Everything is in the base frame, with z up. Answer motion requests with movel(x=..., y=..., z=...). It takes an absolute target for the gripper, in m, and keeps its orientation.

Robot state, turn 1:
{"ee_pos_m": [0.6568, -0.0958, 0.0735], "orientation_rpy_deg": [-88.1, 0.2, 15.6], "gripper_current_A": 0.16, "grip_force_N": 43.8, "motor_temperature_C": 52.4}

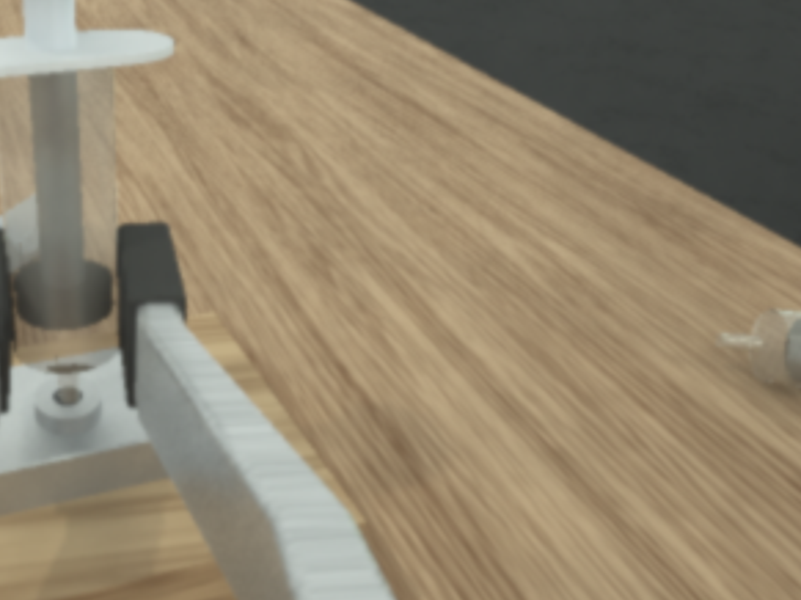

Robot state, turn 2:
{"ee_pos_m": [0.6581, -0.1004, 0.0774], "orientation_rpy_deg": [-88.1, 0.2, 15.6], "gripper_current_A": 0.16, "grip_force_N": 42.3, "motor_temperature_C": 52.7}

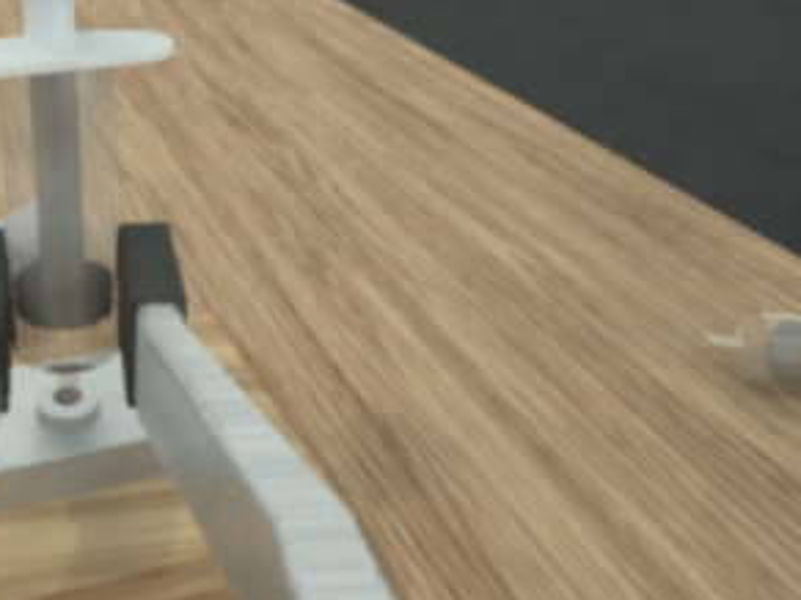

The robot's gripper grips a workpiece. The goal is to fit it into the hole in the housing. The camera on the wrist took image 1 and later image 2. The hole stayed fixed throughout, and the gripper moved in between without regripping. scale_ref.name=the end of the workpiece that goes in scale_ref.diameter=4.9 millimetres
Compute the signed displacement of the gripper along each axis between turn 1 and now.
[0.0013, -0.0046, 0.0039]

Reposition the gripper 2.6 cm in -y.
movel(x=0.6581, y=-0.1264, z=0.0774)
